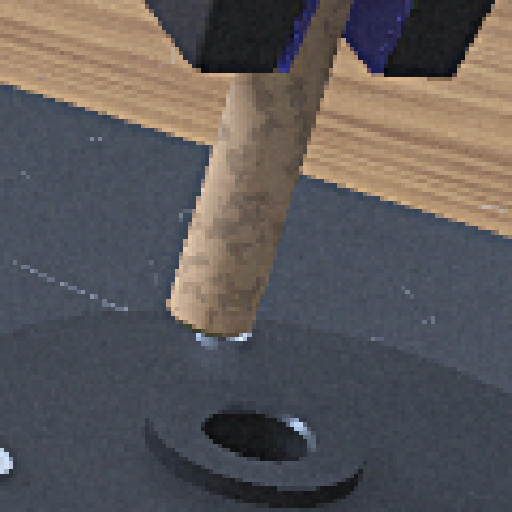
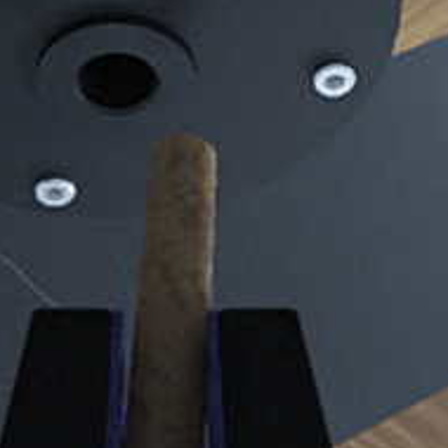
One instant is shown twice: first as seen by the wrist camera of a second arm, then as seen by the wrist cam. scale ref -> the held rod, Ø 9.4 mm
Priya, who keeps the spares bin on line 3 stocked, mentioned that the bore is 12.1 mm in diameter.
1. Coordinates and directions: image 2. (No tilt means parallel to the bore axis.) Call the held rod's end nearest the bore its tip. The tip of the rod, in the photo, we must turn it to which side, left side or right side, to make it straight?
left
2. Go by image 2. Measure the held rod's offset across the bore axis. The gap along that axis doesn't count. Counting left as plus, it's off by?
-10.0 mm
